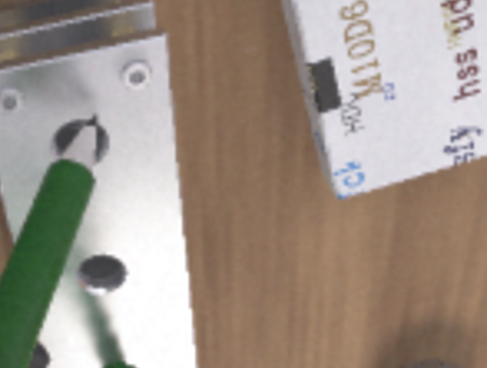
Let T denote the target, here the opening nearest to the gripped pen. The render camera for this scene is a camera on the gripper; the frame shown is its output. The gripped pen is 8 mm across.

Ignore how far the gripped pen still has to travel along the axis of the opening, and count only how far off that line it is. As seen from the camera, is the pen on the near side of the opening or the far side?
near
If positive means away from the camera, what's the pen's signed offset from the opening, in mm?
-6.0 mm
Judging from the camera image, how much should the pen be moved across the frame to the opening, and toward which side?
3.5 mm toward the left
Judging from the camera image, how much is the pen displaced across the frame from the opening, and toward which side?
3.5 mm toward the right
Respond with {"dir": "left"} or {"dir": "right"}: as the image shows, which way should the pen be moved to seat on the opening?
{"dir": "left"}
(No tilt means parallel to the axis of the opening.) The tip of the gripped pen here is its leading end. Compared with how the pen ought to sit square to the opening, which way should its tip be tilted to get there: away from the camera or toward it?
Away from the camera
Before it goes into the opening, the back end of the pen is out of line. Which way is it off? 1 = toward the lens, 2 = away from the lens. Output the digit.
2
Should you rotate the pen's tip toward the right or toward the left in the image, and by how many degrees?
Toward the left, 21°
